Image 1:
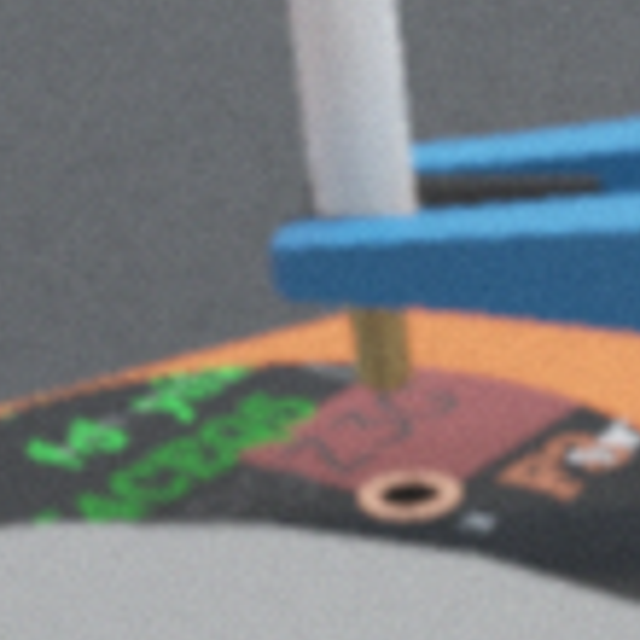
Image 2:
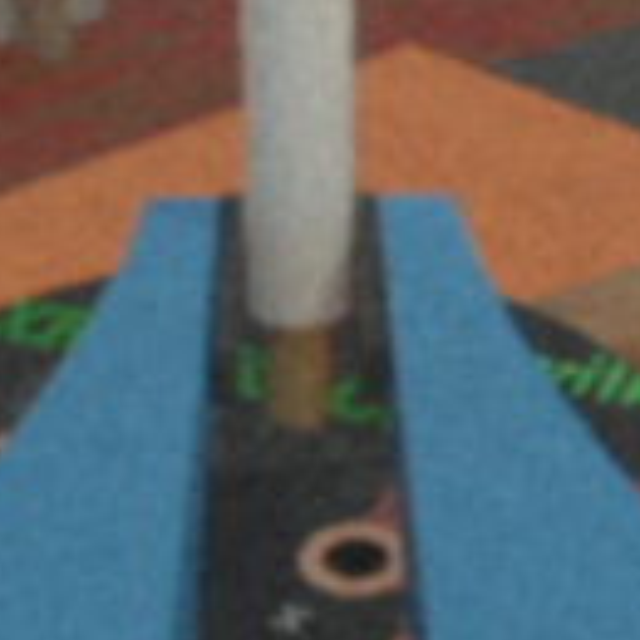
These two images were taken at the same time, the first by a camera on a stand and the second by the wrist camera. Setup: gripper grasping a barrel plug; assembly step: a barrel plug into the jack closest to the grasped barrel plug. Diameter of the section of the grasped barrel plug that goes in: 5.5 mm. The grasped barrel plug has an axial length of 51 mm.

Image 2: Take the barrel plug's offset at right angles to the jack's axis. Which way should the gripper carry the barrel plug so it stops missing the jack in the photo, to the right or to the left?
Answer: It should carry it to the right.

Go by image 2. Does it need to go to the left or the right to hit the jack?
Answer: right

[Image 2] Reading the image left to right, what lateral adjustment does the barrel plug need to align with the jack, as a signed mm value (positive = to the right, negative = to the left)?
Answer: +4.5 mm

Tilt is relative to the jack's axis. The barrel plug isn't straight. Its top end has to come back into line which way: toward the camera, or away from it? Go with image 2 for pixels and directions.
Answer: toward

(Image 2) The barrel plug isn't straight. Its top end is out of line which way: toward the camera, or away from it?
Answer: away

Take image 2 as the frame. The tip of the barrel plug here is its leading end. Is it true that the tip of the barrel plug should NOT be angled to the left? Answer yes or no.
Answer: yes
